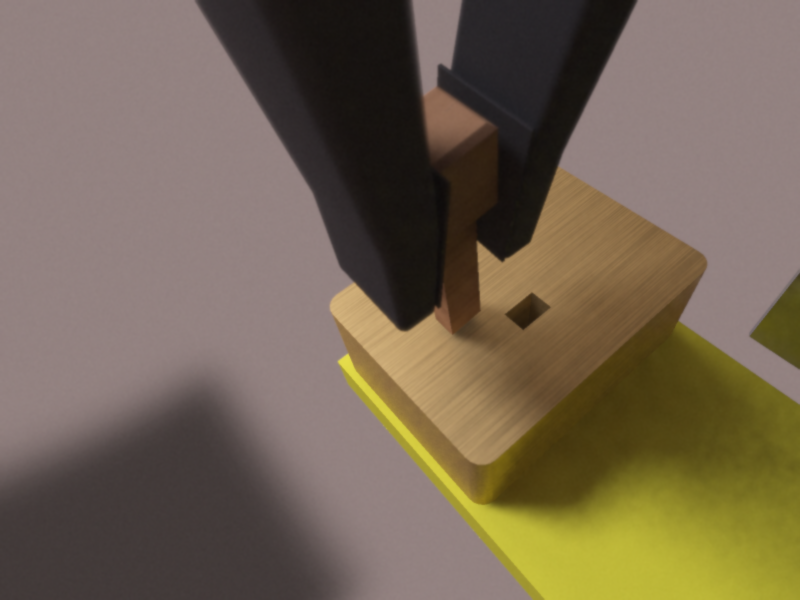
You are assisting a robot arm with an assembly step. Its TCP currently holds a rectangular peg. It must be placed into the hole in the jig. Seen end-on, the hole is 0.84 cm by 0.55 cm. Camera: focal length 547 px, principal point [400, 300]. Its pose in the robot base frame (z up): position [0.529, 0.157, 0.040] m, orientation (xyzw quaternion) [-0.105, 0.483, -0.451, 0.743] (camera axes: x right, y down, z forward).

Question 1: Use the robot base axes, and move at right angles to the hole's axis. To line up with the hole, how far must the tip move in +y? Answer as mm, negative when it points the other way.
-12.1
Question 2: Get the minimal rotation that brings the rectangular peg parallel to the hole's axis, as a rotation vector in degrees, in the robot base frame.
[0, 5, 6]
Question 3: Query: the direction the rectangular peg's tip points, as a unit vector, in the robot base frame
[0.99, -0.10, 0.08]
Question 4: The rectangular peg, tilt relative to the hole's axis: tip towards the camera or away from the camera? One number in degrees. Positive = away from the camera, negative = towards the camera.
+7
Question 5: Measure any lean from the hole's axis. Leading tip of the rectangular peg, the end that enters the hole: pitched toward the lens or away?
Away
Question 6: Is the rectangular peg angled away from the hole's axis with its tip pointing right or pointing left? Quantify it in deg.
1° right
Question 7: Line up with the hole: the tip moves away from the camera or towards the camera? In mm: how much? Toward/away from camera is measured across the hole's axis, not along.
2.7 mm away
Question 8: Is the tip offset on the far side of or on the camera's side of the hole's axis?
Camera's side
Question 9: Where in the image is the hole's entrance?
[527, 310]
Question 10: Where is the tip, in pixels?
[458, 314]
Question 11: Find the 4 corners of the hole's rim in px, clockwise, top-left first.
[504, 314], [531, 292], [551, 307], [523, 330]
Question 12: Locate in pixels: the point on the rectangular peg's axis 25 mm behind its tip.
[449, 251]
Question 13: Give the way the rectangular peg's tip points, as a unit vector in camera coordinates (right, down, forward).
[0.15, 0.46, 0.87]
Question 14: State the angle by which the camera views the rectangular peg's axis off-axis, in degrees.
26
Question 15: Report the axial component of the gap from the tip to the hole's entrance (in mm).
1.7
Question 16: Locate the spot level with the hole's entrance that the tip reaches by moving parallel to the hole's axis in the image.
[458, 319]
